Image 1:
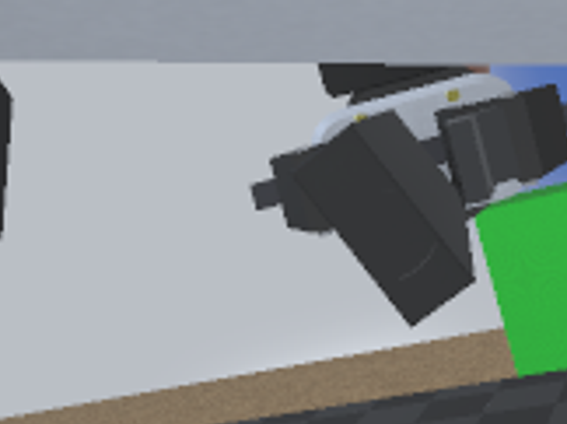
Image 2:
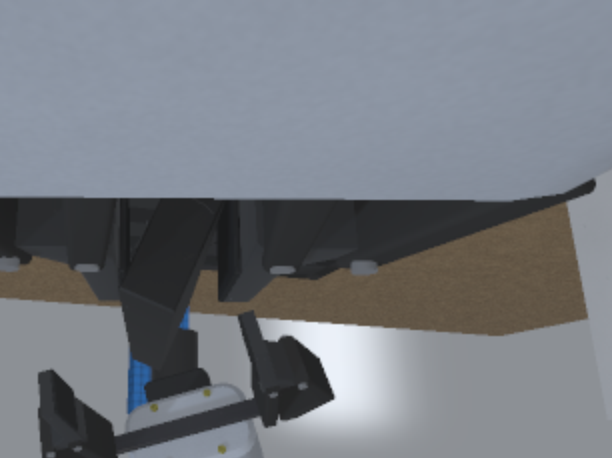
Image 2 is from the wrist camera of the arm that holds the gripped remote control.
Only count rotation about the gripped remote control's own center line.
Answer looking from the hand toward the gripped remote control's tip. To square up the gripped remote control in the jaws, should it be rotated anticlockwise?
yes
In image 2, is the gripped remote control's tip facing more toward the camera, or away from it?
away
